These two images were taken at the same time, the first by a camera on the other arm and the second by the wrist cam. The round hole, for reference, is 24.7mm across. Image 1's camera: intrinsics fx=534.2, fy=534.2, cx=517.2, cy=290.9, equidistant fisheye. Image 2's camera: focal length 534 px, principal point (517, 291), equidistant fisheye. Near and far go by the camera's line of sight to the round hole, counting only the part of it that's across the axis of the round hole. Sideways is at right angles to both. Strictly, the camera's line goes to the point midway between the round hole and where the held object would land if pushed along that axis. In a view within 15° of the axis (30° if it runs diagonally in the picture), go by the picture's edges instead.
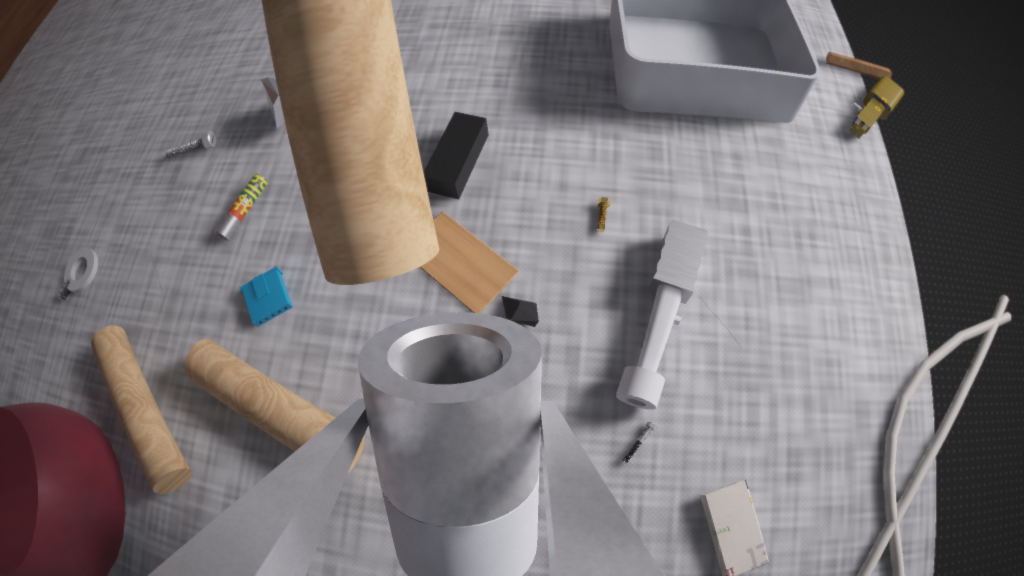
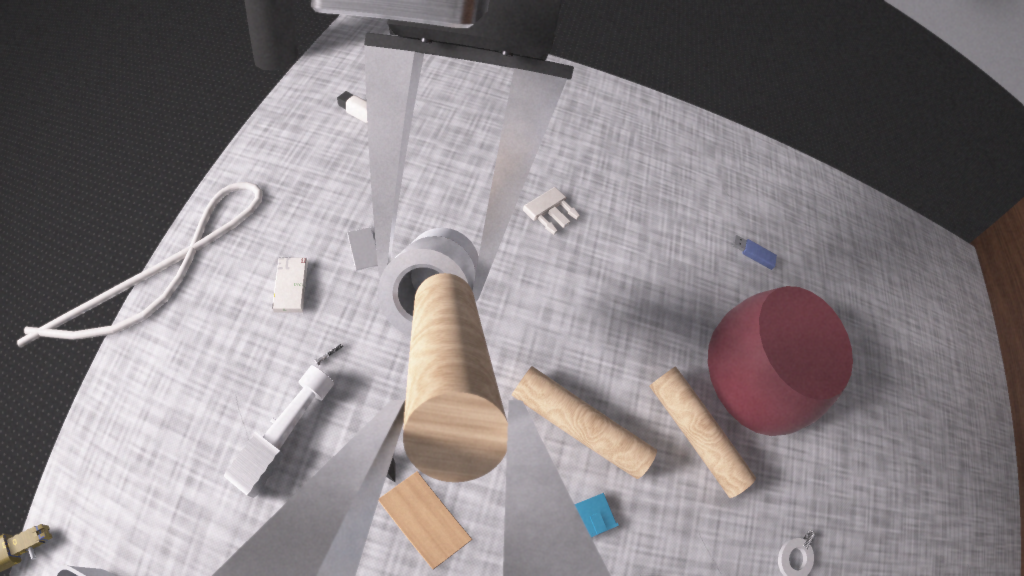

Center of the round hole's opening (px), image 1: (449, 350)
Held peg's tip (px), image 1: (381, 261)
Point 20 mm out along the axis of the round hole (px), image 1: (443, 268)
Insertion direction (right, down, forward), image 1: [0.00, 0.92, 0.39]
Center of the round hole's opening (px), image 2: (423, 294)
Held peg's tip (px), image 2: (444, 302)
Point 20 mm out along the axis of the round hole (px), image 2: (415, 307)
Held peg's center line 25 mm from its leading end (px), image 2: (446, 323)
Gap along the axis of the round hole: 24.0 mm
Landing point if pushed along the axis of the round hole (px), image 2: (451, 287)
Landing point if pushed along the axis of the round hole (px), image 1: (393, 363)

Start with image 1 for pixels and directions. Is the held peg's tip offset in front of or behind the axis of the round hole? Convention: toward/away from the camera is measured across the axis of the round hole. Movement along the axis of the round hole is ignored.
In front

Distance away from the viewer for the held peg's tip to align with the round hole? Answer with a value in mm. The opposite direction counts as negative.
+3.3

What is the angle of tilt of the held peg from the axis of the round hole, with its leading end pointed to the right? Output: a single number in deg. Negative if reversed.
+9

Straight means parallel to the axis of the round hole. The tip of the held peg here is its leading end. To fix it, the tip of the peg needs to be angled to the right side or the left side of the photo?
It needs to be angled to the left side.
